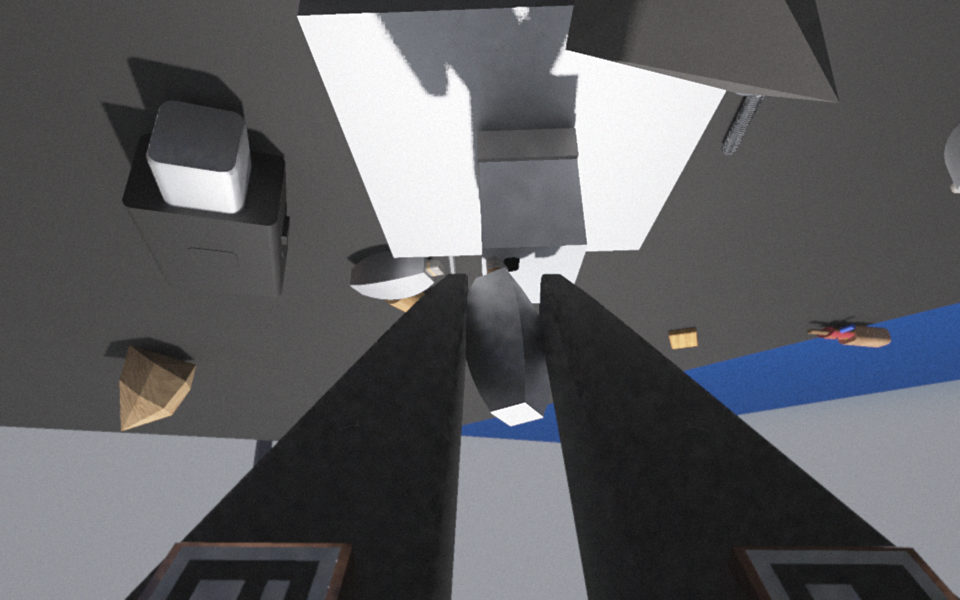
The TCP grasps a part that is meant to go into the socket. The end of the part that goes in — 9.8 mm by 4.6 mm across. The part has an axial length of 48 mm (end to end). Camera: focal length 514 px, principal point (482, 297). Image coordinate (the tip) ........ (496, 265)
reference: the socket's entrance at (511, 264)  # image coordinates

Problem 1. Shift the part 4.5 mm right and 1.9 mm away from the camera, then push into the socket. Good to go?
No. Tilt the part's back end 5° left and 11° away from the camera, pivoting on its tip. Turn it 25° clockwise, as seen from its back end. Then make that move, and guide it straight in.
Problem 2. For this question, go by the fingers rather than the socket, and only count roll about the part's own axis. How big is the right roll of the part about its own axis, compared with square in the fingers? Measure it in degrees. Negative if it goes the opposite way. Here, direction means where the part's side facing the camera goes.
-27
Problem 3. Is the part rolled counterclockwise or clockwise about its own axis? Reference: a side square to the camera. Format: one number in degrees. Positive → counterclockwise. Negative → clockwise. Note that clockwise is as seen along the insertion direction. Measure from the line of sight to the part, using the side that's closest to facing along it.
21
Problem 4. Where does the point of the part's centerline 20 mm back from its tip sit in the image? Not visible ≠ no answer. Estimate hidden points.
(504, 321)
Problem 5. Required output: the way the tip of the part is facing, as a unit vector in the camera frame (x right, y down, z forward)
[-0.09, -0.83, 0.55]
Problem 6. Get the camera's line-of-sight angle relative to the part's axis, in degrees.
53
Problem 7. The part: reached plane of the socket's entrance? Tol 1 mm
Yes
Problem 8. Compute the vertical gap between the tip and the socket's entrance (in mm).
1.0
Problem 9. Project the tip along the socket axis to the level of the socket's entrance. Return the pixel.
(496, 262)
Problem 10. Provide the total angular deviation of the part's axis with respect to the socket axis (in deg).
12
